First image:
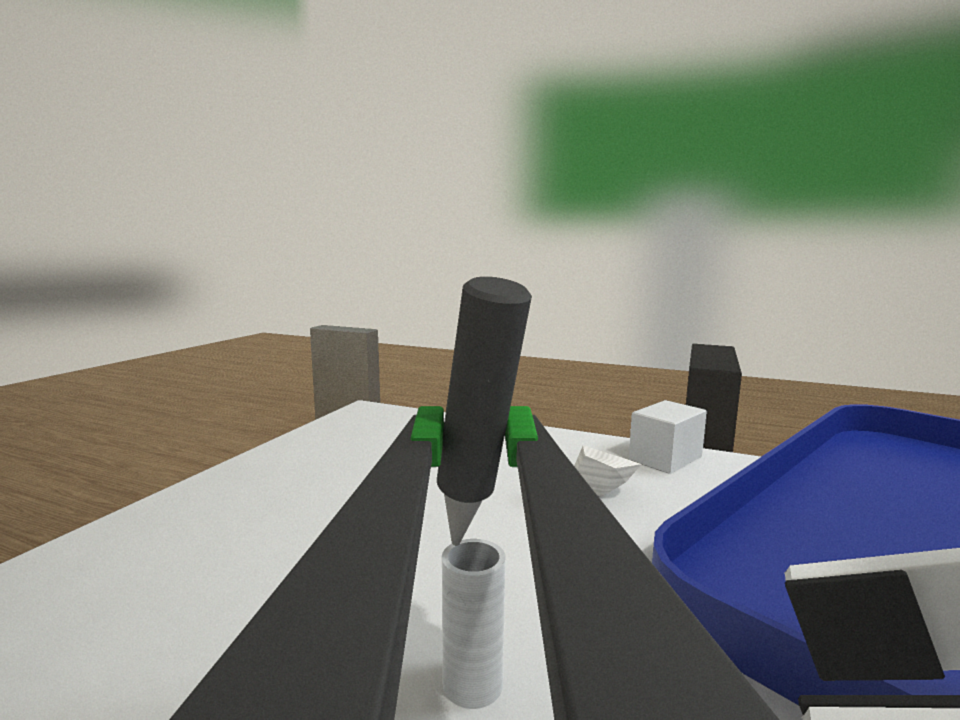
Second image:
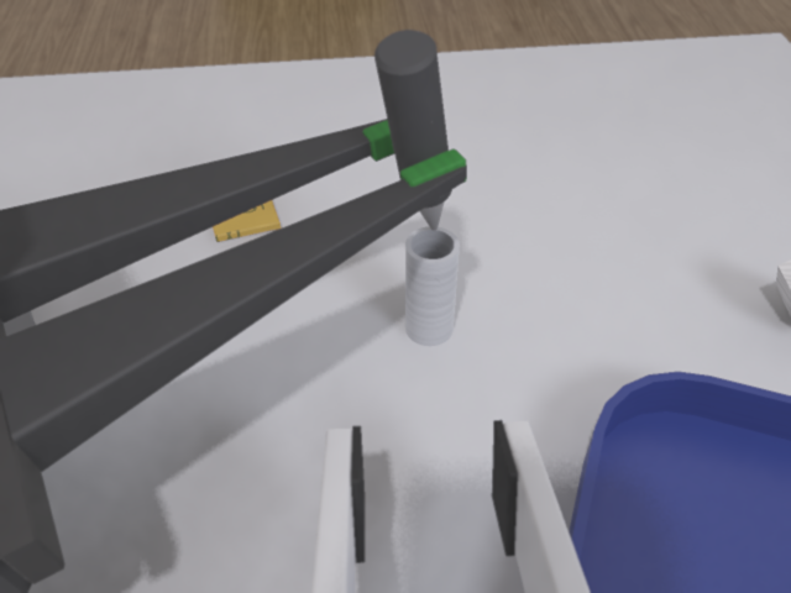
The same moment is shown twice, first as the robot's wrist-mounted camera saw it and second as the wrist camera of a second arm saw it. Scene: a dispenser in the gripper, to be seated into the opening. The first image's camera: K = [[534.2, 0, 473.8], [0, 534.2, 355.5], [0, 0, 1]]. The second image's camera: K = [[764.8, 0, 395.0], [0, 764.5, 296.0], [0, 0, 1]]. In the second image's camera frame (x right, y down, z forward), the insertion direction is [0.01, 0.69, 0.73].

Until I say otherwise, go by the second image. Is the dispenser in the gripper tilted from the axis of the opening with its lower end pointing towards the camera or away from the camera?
away
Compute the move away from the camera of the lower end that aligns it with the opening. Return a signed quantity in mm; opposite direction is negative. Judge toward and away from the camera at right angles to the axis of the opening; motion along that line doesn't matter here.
-5.1
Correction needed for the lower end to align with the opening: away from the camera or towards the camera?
towards
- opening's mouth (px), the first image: (473, 556)
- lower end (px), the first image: (455, 542)
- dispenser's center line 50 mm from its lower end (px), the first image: (487, 349)
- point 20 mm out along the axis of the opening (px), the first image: (474, 474)
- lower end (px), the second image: (434, 227)
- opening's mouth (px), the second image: (432, 244)
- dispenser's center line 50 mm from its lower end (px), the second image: (412, 94)
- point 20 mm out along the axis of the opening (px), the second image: (434, 185)
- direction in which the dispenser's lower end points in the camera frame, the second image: [0.14, 0.50, 0.86]
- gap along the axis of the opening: 1.6 mm
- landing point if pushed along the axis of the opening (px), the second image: (434, 231)
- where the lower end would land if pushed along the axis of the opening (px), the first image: (455, 548)
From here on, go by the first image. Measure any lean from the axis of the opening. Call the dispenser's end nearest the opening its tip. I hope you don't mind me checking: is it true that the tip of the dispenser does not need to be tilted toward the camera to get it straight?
No
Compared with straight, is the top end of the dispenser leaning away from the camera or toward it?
Toward
